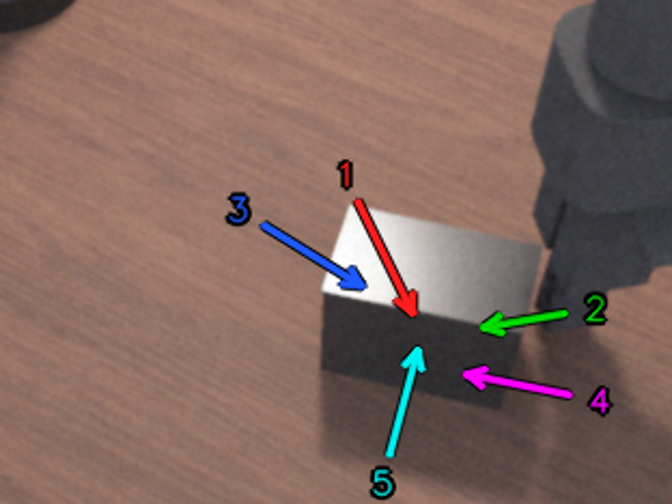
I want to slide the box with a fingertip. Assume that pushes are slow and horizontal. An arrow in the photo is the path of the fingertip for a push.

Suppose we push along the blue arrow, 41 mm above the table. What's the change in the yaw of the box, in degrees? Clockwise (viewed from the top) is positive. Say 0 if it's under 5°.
-15
